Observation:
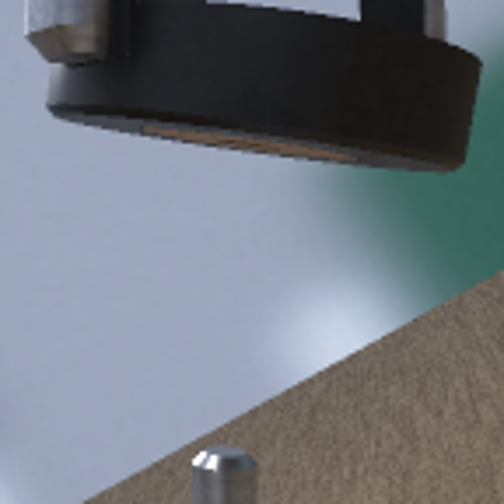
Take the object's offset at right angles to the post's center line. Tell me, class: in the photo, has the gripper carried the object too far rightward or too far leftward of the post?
It has carried it too far rightward.

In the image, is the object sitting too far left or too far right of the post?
Right

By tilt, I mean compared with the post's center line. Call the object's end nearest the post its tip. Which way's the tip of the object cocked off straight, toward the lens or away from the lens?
Away

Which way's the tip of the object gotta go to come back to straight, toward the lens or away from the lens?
Toward

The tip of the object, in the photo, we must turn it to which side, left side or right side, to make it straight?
right

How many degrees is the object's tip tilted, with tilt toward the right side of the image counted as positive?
-8°

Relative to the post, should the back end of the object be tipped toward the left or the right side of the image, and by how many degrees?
Toward the left side, 8 degrees
